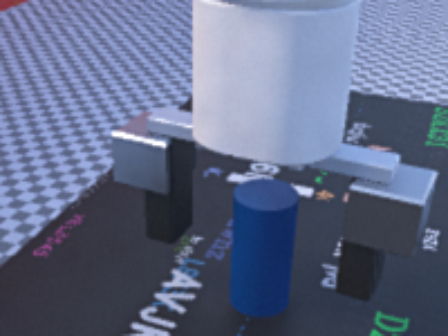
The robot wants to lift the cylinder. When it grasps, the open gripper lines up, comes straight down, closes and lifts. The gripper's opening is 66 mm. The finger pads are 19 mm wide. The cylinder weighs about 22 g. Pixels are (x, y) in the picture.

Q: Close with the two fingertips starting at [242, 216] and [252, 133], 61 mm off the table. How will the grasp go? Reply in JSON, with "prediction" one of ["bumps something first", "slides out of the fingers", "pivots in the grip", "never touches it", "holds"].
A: {"prediction": "never touches it"}
